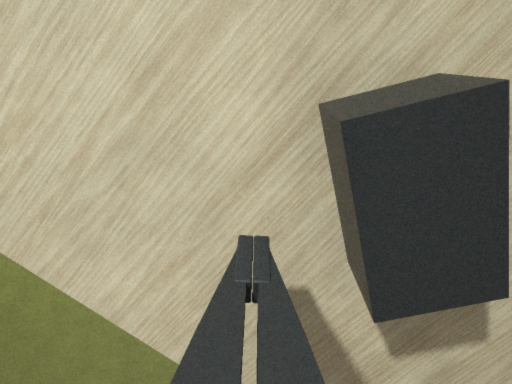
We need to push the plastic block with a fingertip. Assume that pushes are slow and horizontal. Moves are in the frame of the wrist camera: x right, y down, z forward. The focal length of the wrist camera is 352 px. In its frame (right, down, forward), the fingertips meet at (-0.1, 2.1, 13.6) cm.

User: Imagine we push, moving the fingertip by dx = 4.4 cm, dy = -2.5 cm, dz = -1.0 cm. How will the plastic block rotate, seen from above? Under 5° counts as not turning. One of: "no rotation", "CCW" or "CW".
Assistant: CW

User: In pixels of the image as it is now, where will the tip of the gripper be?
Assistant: (374, 180)

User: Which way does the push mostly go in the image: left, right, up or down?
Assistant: right

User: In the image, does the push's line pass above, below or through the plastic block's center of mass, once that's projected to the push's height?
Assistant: Above it

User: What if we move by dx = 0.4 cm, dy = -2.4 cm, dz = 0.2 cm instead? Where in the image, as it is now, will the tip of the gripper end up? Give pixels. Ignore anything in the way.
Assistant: (262, 184)

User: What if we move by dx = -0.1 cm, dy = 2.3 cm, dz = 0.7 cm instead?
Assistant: (251, 298)
